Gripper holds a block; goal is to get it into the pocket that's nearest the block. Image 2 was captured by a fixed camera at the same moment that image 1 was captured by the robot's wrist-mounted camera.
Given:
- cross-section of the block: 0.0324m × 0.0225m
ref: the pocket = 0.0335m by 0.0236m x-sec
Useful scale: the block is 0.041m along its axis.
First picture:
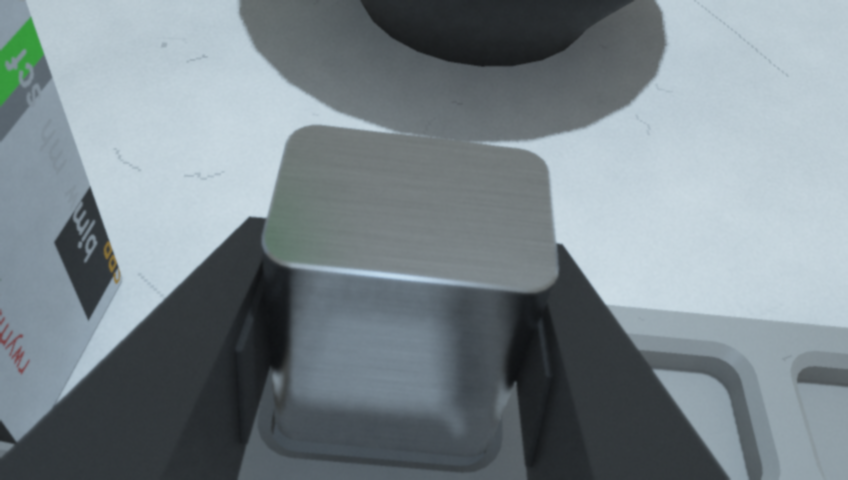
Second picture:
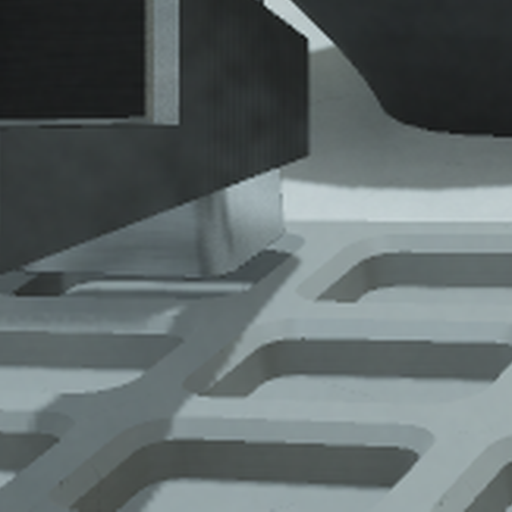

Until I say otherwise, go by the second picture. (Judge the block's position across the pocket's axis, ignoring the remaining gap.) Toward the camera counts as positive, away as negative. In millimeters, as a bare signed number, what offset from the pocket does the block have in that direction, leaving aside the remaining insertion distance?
1.2

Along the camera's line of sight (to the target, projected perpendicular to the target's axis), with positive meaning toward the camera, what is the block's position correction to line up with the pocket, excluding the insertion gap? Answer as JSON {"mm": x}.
{"mm": -1.2}

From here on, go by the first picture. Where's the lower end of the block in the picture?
(388, 381)

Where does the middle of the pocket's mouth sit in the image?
(385, 382)

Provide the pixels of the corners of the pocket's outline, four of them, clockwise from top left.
(291, 311), (489, 329), (490, 463), (265, 443)

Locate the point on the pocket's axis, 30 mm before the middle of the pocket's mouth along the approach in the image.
(397, 266)

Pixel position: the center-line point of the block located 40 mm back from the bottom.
(414, 207)

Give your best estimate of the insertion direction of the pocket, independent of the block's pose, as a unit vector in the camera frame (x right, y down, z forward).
[-0.09, 0.64, 0.76]

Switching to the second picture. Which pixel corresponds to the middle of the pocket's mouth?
(148, 263)

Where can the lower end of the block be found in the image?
(146, 249)

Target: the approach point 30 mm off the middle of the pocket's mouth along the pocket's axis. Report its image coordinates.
(121, 40)

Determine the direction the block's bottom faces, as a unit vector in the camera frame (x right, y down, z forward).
[0.09, 0.99, 0.14]

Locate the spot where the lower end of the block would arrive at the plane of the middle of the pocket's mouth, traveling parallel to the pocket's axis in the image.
(148, 266)

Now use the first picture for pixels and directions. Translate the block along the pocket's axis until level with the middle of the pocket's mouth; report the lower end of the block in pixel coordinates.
(387, 388)
